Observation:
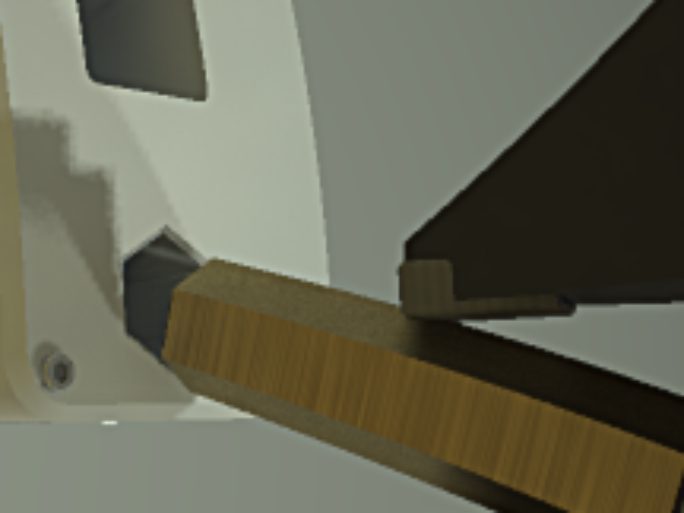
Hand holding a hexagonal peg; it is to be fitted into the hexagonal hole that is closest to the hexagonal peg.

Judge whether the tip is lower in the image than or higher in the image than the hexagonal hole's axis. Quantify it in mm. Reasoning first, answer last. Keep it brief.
Tip at (196, 323), hexagonal hole at (171, 298)
Gap along the axis ≈ 3.4 mm
Pushed straight in, it lands at (178, 326)
Its miss has a component of 27.9 px down in the image
Scale that way ≈ 8.54 px/mm
Offset = 27.9 / 8.54 = 3.3 mm
Answer: lower, 3.3 mm
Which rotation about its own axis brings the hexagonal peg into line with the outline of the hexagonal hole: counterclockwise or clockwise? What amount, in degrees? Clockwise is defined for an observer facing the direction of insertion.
counterclockwise, 1°
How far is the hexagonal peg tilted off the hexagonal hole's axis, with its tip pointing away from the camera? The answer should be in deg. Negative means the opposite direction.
-11
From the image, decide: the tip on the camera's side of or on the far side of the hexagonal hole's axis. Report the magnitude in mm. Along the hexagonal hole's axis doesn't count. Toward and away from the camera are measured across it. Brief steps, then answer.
Tip at (196, 323), hexagonal hole at (171, 298)
Gap along the axis ≈ 3.4 mm
Pushed straight in, it lands at (178, 326)
Its miss has a component of 3.0 px away from the camera
Scale that way ≈ 6.03 px/mm
Offset = 3.0 / 6.03 = 0.5 mm
Answer: far side, 0.5 mm
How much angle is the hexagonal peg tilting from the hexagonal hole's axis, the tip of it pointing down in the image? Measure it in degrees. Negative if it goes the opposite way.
-19
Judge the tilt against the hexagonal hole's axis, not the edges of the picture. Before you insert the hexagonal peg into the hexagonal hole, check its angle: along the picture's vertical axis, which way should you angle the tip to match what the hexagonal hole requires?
Down
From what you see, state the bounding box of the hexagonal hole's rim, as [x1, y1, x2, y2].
[125, 235, 213, 362]
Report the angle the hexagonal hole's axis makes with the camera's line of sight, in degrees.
41°
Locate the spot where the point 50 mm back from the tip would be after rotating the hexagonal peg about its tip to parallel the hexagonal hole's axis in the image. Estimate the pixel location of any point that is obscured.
(568, 278)
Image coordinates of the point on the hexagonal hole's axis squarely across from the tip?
(189, 295)
